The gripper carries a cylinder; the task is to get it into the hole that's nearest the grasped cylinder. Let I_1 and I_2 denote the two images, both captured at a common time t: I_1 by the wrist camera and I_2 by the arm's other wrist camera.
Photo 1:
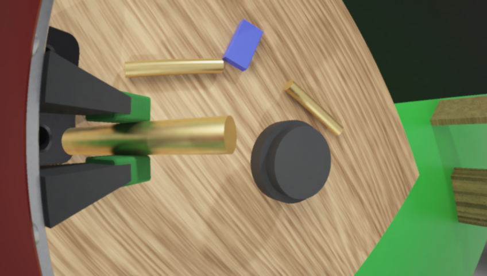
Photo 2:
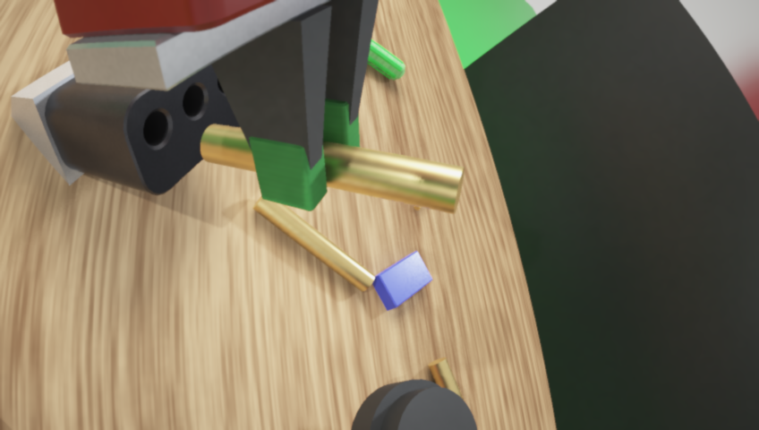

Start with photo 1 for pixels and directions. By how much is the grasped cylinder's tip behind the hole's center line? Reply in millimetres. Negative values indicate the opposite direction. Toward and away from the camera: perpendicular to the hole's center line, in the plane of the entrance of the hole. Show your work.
Photo 1: tip at (72, 141), hole at (41, 138)
Photo 2: tip at (212, 143), hole at (158, 129)
Let g be the gap along the axis, d the offset away from photo 1's camera, and s the offset downward in photo 1
s ≈ 1.5 mm
In photo 1 it looks 12.7 mm out along the axis: 0.52 g + 0.86 d - 0.01 s = 12.7
In photo 2 it looks 1.3 mm across the axis (down is positive): 0.79 d + 0.61 s = 1.3
Solving: g = 23.6 mm, d = 0.5 mm
Answer: 0.5
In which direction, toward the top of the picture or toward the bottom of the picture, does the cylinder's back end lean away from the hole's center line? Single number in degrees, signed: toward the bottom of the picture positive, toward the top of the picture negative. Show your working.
Tip at (72, 141)
50 mm back along its center line: (178, 136)
If it were straight, that would be at (178, 140)
The difference has a component of 3.6 px toward the top of the picture
At about 3.44 px/mm, that's 3.6 / 3.44 = 1.0 mm
Its back end leans asin(1.0 / 50) = 1° that way, so its tip points toward the bottom of the picture
Answer: -1
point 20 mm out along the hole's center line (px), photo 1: (65, 137)
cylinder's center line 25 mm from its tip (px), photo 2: (291, 157)
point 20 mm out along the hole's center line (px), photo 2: (205, 137)
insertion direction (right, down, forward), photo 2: [-0.94, -0.22, 0.26]
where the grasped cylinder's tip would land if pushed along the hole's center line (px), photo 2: (155, 132)
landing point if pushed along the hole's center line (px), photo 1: (42, 141)
